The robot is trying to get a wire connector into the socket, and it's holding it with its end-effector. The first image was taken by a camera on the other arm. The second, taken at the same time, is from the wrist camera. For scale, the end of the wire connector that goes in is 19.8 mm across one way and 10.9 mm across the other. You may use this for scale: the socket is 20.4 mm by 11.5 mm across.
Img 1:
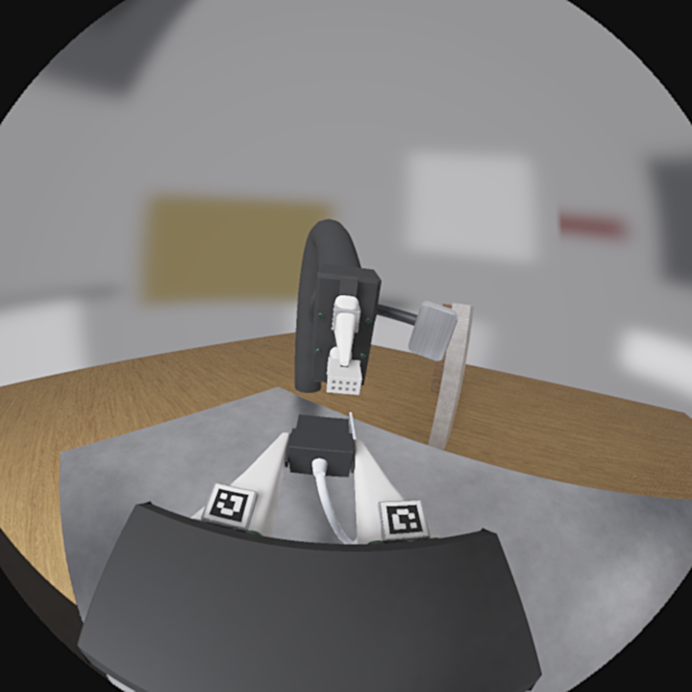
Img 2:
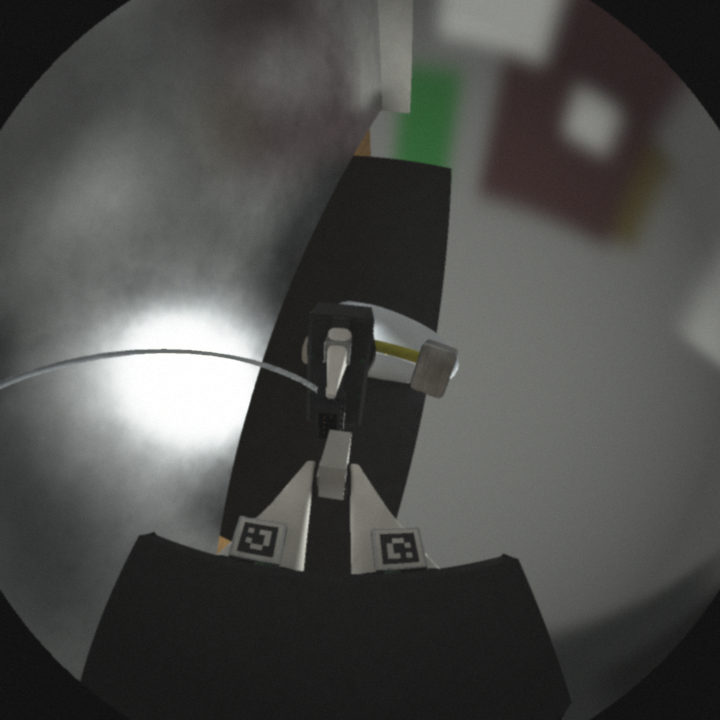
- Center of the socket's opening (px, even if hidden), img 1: x=322, y=428
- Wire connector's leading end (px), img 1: x=344, y=385
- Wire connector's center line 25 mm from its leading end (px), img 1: x=343, y=368
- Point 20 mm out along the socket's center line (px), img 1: x=324, y=405
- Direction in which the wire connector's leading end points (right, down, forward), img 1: [0.02, 0.35, -0.94]
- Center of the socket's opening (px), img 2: x=327, y=426
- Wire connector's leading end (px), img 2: x=339, y=445
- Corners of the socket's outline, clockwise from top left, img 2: x=318, y=412, x=337, y=414, x=335, y=439, x=317, y=438
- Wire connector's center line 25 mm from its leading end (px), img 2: x=332, y=481
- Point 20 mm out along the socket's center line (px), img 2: x=323, y=447
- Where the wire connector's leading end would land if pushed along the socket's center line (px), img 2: x=342, y=414
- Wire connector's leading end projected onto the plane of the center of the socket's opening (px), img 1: x=344, y=417

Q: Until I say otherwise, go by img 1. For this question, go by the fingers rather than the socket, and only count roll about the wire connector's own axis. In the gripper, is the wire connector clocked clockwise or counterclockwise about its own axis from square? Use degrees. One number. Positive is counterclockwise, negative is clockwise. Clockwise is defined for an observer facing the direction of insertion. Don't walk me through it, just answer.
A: 0

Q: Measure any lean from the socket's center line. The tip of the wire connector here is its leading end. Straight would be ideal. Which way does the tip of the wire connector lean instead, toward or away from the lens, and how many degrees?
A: Toward the lens, 4°

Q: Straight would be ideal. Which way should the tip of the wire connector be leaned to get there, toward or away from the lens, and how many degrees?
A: Away from the lens, 4°

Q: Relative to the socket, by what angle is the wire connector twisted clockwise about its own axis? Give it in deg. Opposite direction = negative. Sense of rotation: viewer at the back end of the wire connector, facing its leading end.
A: 0

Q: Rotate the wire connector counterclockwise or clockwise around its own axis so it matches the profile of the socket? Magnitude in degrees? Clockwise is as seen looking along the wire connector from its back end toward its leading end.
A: 0°

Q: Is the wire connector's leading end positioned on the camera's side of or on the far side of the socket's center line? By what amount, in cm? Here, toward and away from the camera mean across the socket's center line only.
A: Camera's side, 0.83 cm

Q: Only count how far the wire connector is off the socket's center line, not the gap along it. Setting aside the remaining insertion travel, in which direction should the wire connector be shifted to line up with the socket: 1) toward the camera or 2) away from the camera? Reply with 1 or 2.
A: 2

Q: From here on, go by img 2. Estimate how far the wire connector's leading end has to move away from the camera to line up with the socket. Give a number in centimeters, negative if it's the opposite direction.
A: 1.09
